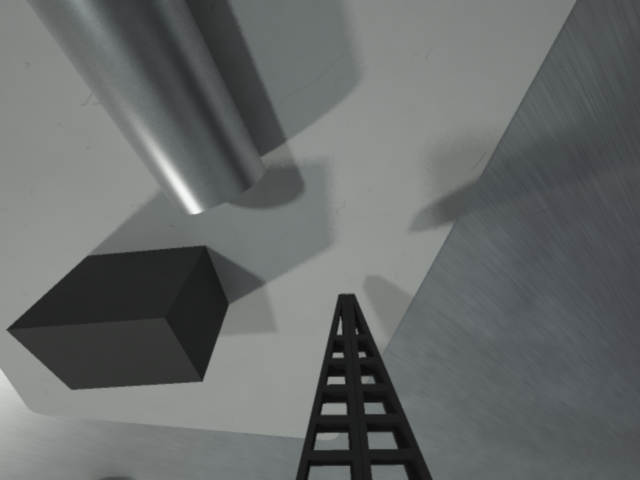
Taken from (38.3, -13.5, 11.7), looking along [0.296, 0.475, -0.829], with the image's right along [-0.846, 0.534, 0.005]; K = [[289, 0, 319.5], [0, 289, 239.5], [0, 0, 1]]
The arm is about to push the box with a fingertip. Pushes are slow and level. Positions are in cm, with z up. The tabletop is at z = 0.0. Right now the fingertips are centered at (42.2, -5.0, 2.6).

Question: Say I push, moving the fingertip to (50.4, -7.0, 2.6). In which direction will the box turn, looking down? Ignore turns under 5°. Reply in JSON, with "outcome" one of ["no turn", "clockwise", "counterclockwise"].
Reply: {"outcome": "clockwise"}
